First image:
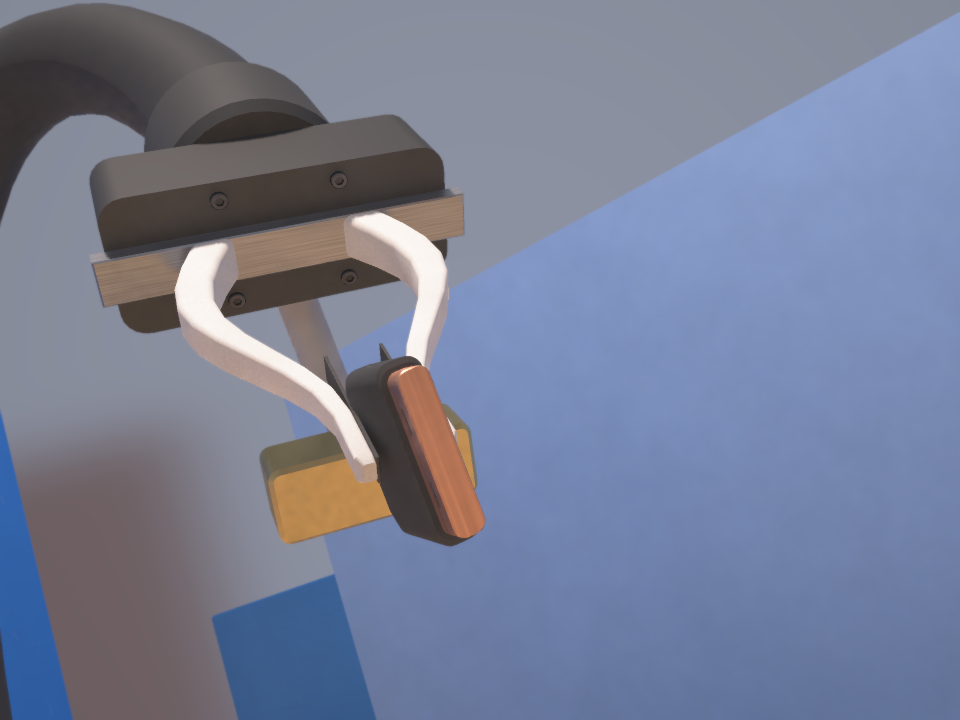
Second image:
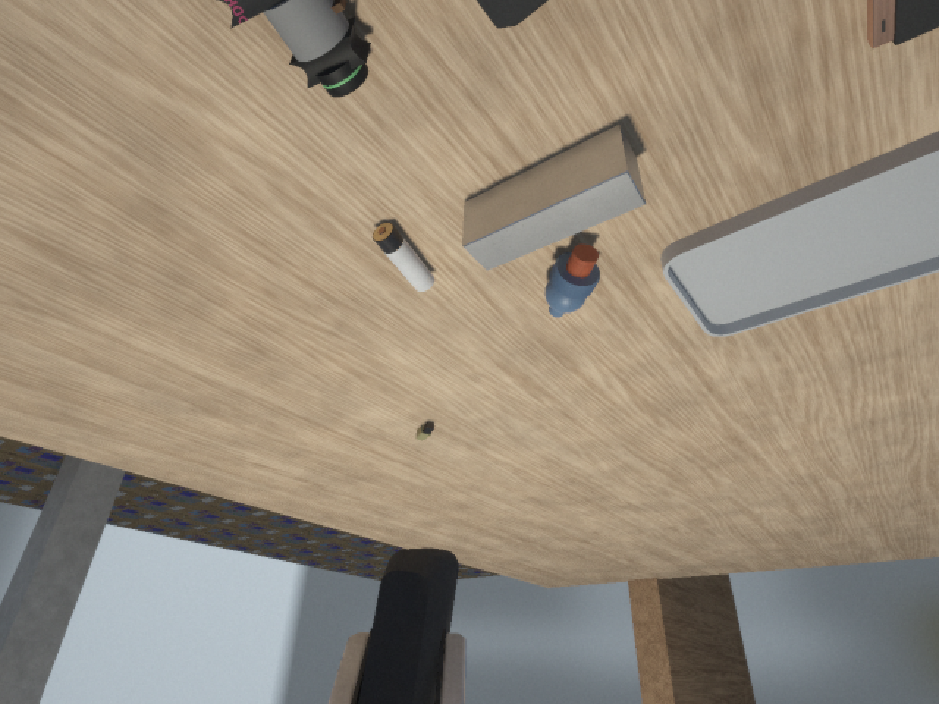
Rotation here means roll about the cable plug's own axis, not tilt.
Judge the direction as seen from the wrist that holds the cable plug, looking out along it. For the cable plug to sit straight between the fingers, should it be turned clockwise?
no

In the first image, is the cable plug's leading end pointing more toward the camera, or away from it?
toward

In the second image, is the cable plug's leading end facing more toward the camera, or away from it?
away

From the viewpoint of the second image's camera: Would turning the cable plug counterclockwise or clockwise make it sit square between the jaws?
counterclockwise
